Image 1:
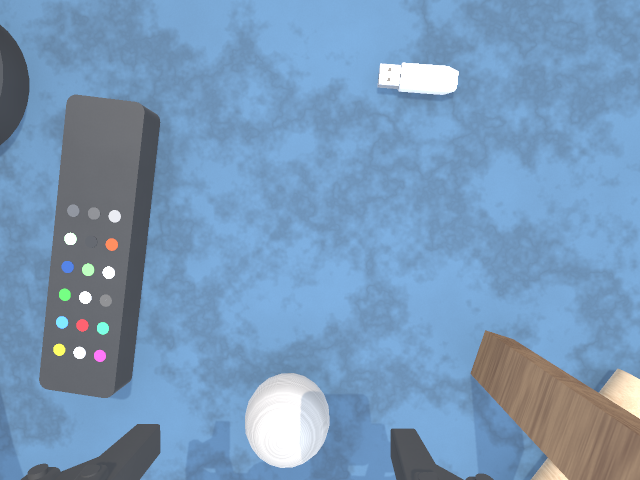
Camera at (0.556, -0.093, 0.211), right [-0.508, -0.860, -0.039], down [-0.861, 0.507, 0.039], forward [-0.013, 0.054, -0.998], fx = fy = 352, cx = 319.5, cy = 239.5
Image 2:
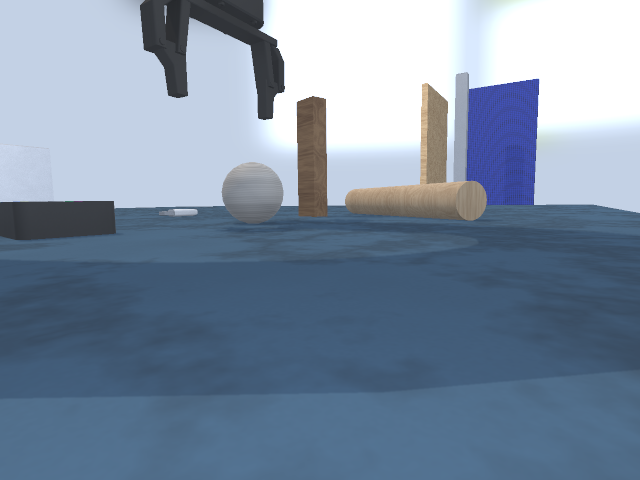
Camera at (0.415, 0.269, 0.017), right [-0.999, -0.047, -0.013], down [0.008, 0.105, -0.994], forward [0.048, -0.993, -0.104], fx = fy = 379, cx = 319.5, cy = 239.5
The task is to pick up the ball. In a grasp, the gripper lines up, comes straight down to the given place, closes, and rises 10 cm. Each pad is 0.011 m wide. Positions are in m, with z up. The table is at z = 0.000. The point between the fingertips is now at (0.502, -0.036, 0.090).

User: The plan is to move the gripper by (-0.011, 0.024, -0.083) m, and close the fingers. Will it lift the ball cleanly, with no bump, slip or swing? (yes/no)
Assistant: yes
